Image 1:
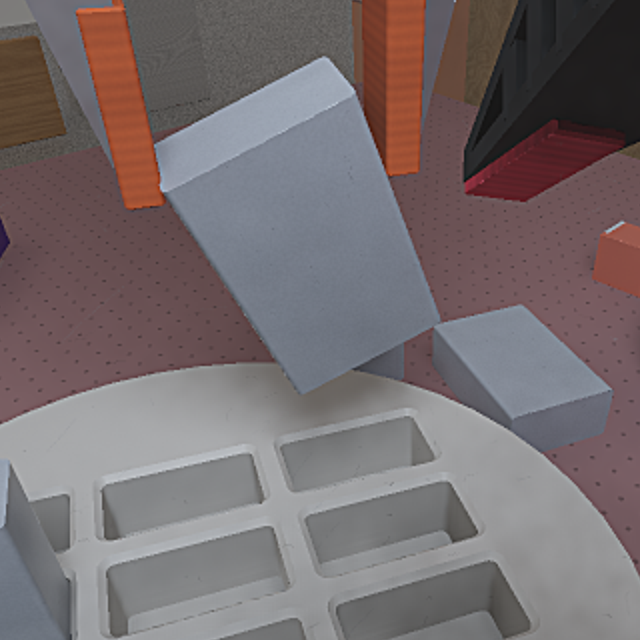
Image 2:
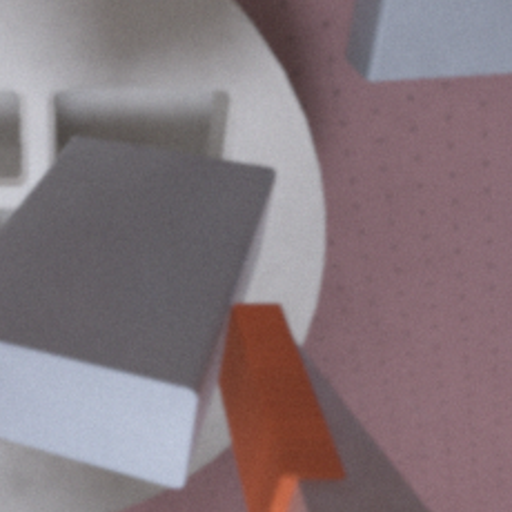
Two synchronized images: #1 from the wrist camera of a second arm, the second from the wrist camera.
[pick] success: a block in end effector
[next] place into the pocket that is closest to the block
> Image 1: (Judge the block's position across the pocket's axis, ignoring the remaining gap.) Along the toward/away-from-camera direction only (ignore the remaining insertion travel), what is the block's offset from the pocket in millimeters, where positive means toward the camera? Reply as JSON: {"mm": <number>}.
{"mm": -2.9}

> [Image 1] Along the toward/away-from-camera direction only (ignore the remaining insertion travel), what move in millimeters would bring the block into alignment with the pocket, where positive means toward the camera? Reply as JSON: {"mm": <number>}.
{"mm": 2.9}

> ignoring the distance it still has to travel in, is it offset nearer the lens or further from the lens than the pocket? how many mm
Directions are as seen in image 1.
further from the lens, 2.9 mm

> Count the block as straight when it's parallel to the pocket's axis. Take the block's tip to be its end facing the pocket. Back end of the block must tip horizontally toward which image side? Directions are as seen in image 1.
Right

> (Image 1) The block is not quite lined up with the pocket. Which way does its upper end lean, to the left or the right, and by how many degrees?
To the left, 19°

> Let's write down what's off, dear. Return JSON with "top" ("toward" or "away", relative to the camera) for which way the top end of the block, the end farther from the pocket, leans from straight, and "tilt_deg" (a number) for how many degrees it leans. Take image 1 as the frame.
{"top": "toward", "tilt_deg": 11}

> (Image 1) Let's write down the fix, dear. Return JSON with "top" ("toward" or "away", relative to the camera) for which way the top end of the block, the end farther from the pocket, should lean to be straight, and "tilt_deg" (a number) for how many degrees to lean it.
{"top": "away", "tilt_deg": 11}

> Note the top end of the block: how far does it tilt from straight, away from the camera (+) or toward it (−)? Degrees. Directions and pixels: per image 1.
-11°

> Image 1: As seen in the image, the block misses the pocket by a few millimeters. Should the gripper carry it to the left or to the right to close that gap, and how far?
To the left, 2.0 mm
